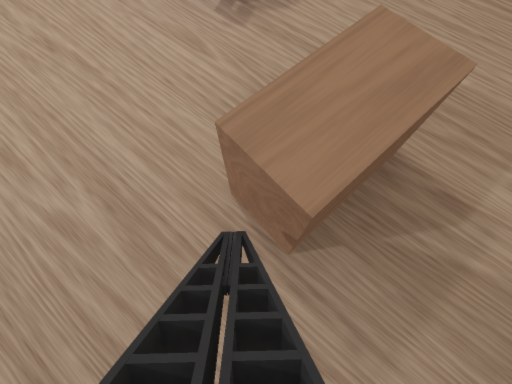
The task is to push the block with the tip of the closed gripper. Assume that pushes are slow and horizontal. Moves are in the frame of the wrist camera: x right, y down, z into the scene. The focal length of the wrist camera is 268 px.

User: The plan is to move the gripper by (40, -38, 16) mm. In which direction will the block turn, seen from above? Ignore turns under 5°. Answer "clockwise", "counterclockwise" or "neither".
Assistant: neither

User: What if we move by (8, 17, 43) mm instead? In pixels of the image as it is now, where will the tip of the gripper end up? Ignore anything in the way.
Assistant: (252, 251)

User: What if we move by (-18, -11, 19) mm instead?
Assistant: (203, 209)

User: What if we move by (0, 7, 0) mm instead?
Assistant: (233, 250)

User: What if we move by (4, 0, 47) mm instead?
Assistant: (245, 224)

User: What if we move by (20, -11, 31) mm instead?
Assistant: (271, 207)

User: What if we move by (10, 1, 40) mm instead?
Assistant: (255, 226)

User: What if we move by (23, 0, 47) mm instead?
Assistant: (274, 224)
